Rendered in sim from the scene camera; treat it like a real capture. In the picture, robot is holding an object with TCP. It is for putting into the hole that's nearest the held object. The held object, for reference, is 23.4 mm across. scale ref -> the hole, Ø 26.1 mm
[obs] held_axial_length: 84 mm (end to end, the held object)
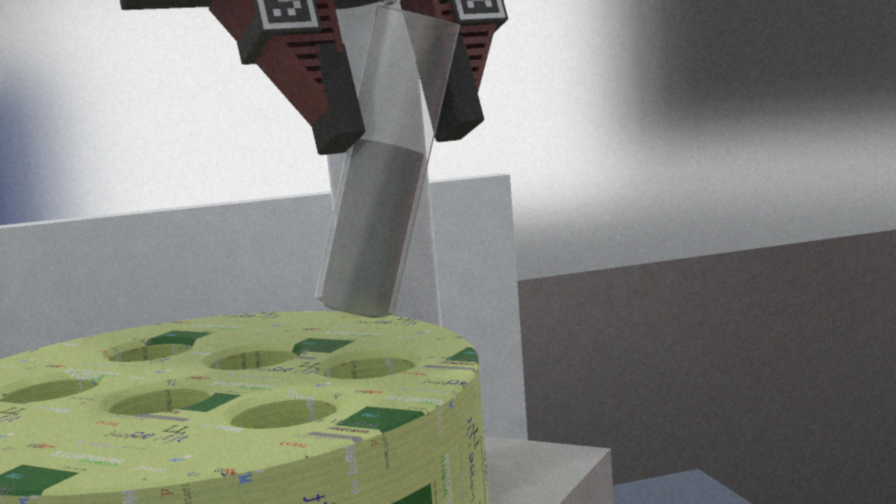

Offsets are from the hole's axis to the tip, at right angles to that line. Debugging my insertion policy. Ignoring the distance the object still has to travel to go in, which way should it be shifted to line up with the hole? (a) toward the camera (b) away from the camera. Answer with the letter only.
a
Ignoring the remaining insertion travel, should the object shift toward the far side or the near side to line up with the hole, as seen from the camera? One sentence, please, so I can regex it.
It should shift toward the near side.
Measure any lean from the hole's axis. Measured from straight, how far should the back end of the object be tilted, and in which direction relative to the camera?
3°, away from the camera
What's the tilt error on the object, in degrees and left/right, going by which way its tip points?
17° left
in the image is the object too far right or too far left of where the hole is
too far left
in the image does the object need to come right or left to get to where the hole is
right
